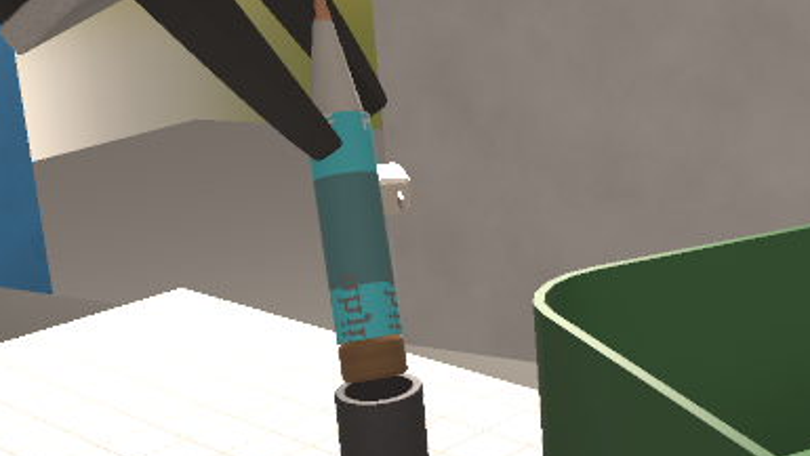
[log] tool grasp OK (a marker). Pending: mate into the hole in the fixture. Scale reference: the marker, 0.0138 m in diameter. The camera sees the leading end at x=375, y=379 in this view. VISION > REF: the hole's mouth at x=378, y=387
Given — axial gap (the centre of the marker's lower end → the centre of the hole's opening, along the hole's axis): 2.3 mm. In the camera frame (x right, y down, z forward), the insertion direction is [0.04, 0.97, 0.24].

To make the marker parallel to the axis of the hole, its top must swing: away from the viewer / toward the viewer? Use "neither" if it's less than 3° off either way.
toward
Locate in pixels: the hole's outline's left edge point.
x=343, y=392
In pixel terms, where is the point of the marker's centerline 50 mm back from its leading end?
x=341, y=148
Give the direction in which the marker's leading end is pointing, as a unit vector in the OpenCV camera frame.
[0.17, 0.98, -0.10]
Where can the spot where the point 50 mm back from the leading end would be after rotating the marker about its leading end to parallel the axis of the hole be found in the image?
x=353, y=147
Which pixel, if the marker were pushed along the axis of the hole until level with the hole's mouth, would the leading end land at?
x=376, y=389
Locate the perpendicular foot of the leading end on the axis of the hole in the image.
x=377, y=377
